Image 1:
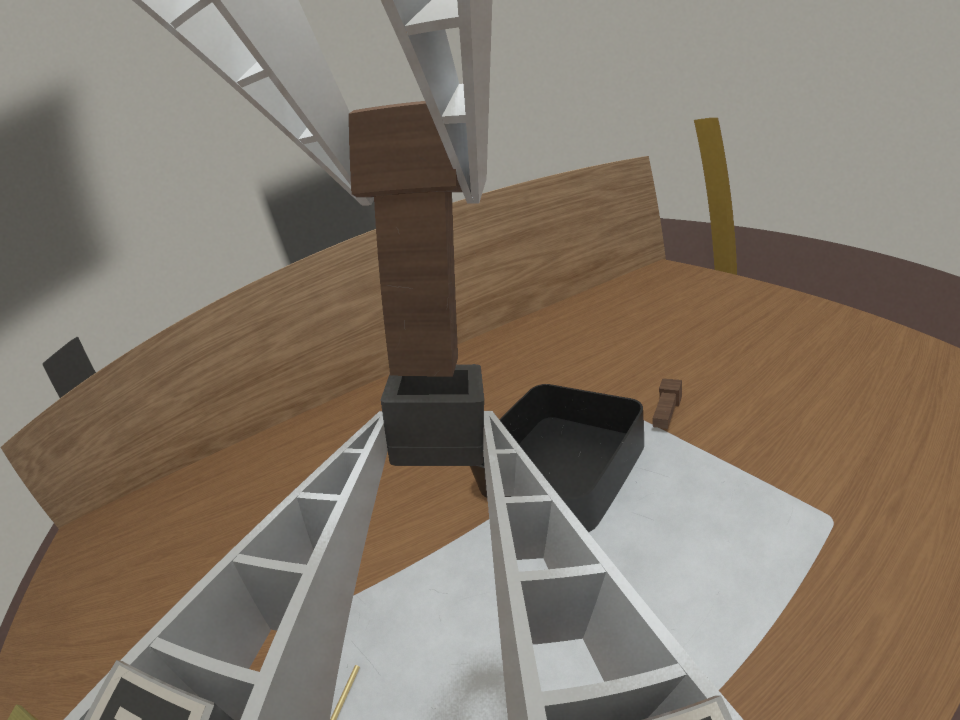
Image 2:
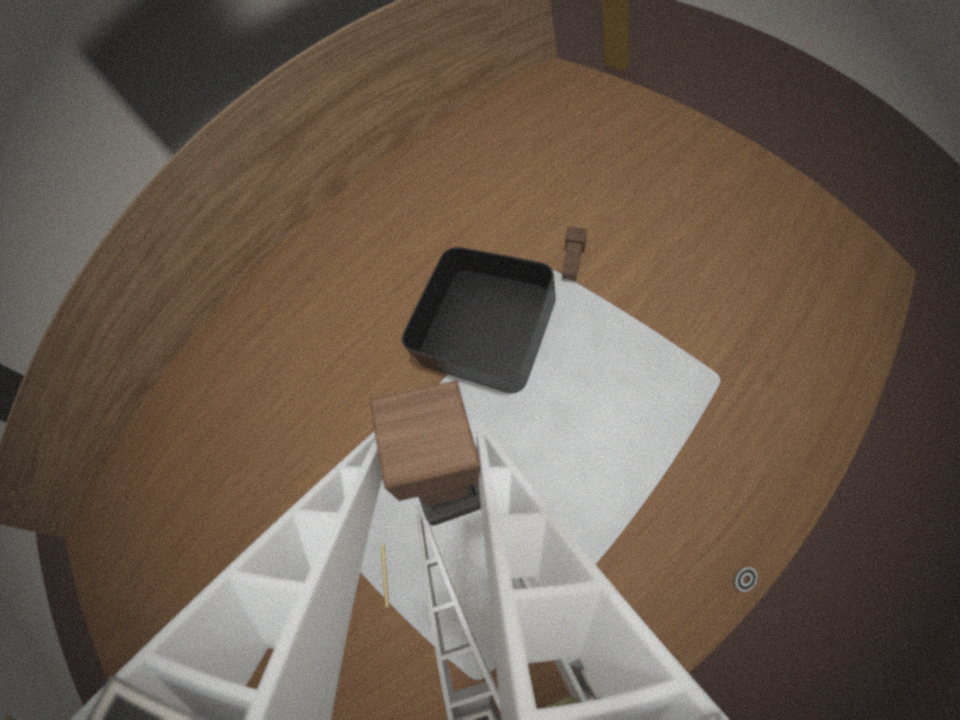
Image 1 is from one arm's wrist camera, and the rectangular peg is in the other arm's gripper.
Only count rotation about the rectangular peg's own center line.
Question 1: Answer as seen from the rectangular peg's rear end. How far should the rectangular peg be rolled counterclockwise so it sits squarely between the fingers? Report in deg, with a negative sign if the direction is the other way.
-13
